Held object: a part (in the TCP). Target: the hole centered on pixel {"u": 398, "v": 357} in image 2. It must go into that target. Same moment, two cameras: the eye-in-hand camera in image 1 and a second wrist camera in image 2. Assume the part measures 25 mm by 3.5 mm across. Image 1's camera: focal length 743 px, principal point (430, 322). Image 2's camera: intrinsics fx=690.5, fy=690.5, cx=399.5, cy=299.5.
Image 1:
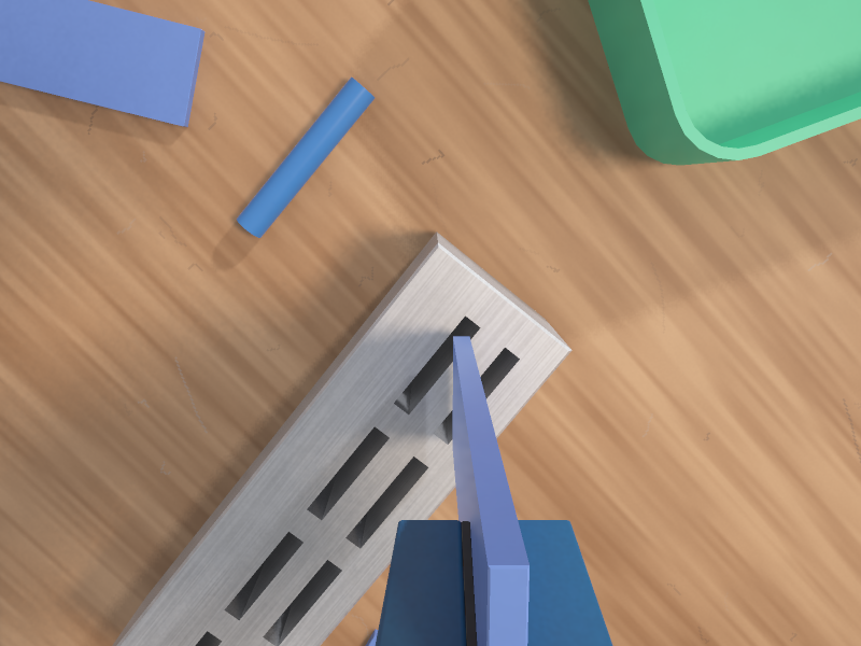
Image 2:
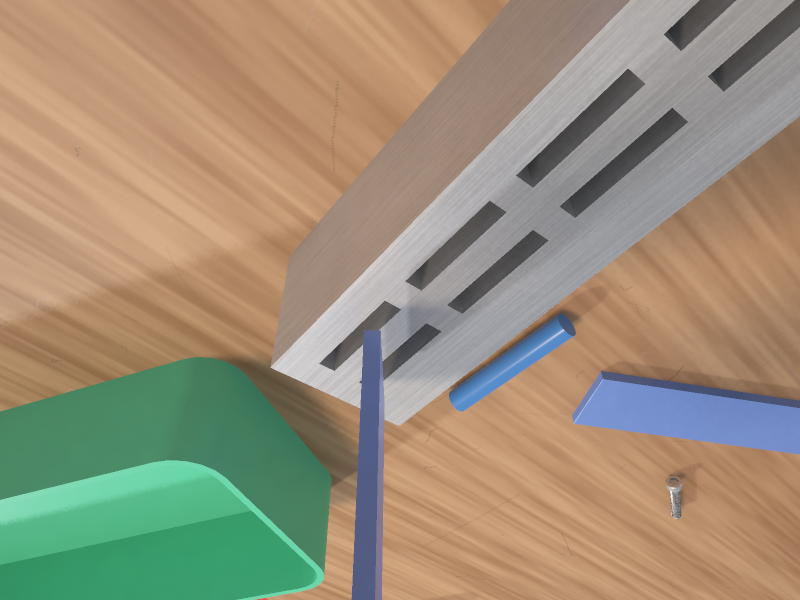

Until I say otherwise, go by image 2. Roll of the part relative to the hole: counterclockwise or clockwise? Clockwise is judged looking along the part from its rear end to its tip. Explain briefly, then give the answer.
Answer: Across its tip, its midline runs from (366, 368) to (382, 368)
Matched to the hole, that would run from (368, 365) to (381, 371)
So it's rolled about 39° counterclockwise
Answer: counterclockwise

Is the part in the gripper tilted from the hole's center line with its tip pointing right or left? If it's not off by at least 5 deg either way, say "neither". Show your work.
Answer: Tip at (374, 368)
30 mm back along its center line: (371, 489)
If it were straight, that would be at (371, 489)
The difference has a component of 0.0 px left
At about 5.25 px/mm, that's 0.0 / 5.25 = 0.0 mm
Its rear end leans asin(0.0 / 30) = 0° that way
Answer: neither

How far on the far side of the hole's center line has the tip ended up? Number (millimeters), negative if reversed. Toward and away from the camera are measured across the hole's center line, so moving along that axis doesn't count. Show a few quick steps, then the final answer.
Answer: Image 2: tip at (374, 368), hole at (398, 357)
Image 1: tip at (460, 392), hole at (436, 365)
Let g be the gap along the axis, d the offset away from image 2's camera, and s the offset to the right in image 2
s ≈ -5.4 mm
In image 2 it looks 2.4 mm out along the axis: 0.75 g + 0.66 d + 0.01 s = 2.4
In image 1 it looks 5.9 mm out along the axis: 0.24 g - 0.97 d - 0.07 s = 5.9
Solving: g = 6.8 mm, d = -4.0 mm
Answer: -4.0

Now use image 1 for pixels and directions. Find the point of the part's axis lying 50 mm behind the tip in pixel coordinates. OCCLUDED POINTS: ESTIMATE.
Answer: (474, 482)

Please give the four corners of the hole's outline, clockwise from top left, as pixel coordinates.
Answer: (465, 315), (480, 327), (408, 415), (393, 403)

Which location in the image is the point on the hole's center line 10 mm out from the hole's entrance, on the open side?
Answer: (437, 377)

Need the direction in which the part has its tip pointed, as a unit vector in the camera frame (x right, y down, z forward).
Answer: [0.00, -0.18, 0.98]

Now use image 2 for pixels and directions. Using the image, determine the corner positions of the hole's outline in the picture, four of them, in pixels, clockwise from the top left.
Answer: (358, 382), (426, 323), (441, 331), (373, 389)

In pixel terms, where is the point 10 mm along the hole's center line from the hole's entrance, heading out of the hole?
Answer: (398, 391)

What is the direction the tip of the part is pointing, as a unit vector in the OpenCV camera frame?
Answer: [0.00, -0.69, 0.72]

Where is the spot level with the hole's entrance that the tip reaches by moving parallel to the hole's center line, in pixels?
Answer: (375, 346)

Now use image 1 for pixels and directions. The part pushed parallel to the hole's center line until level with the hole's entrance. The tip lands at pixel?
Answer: (459, 384)

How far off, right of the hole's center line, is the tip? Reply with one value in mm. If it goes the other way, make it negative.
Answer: 5.2
